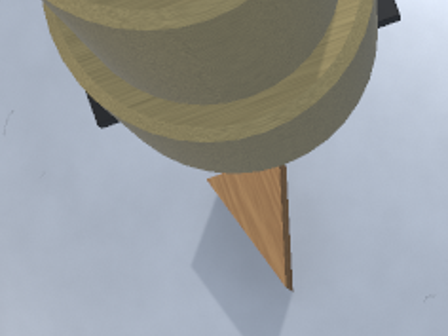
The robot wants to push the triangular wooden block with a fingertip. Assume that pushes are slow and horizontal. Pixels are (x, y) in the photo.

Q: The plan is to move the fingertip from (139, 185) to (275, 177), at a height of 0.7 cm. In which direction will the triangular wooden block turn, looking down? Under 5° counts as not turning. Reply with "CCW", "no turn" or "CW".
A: CW
